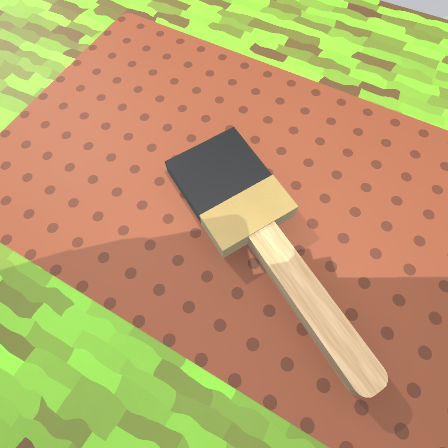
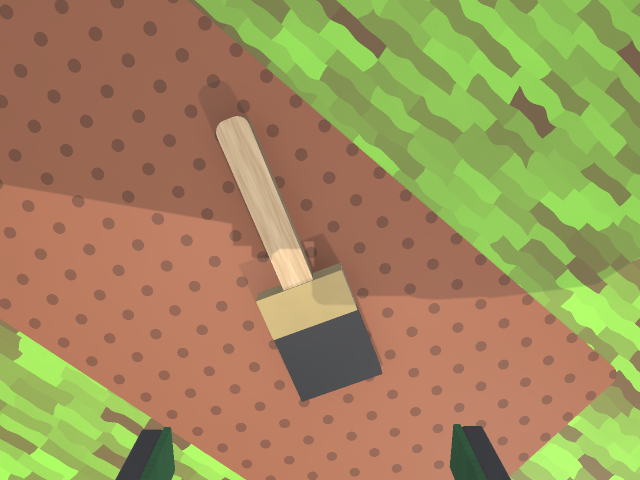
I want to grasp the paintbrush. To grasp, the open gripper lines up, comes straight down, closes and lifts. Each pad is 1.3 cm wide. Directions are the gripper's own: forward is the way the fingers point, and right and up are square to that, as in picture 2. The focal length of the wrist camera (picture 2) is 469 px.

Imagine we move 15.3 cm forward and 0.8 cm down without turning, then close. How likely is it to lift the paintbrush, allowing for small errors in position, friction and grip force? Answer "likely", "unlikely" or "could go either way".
likely

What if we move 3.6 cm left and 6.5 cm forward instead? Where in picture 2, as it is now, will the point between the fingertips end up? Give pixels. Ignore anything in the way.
(221, 333)

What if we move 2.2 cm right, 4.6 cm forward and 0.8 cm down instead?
(374, 377)

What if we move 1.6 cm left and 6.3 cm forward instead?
(270, 335)

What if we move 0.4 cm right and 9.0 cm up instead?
(329, 81)
